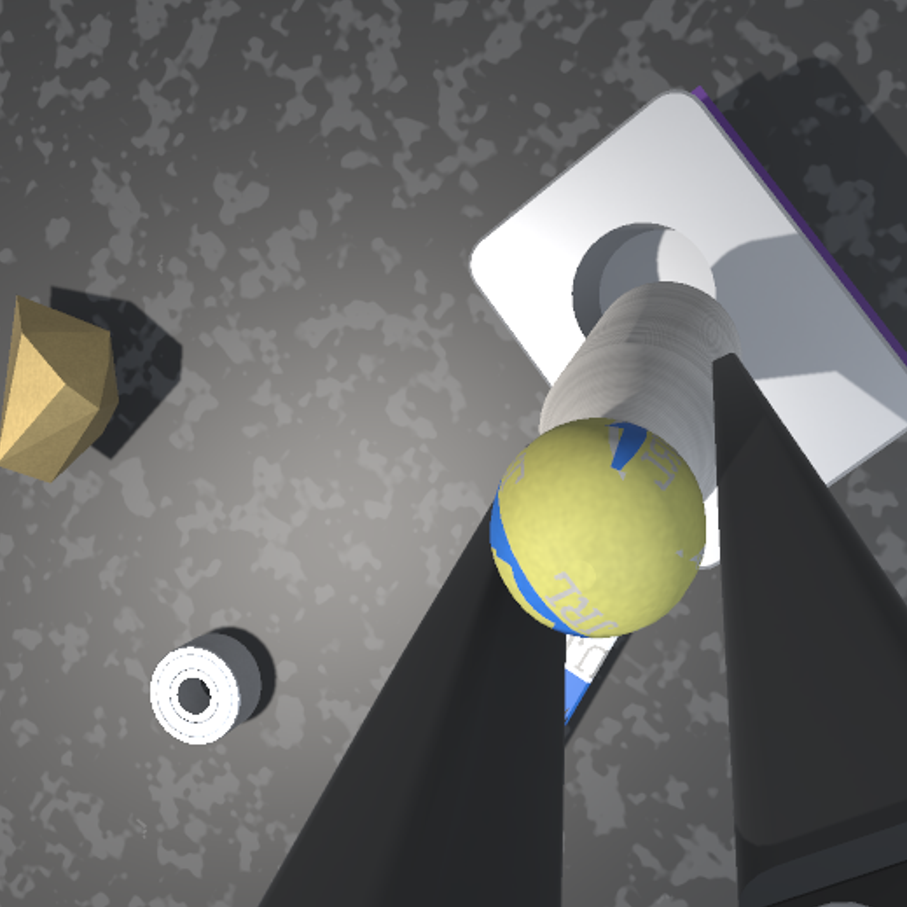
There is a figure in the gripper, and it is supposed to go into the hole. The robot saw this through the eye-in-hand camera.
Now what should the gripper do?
Tilt the figure's rear end 3° left and 11° up in the image, pivoting on its leading end. Shift the figure 7.4 mm left and 8.3 mm up in the image. Then slide it straight in.

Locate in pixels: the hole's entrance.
x=642, y=295

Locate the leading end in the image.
x=667, y=353

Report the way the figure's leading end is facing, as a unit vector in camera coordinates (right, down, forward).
[0.13, -0.22, 0.97]

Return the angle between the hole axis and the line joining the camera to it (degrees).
11°

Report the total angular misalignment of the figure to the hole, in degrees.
12°
